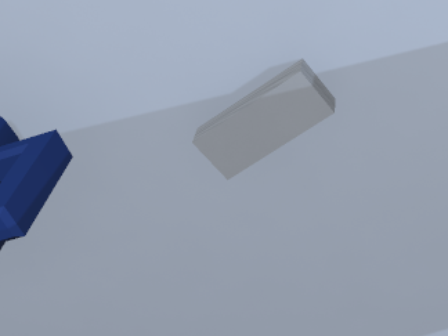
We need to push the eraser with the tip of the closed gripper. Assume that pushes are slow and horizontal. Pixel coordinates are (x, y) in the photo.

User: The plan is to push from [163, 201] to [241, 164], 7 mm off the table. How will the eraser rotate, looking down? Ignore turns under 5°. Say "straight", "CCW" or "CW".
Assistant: CCW

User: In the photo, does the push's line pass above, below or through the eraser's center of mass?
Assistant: Below it

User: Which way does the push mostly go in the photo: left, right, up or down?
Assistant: right
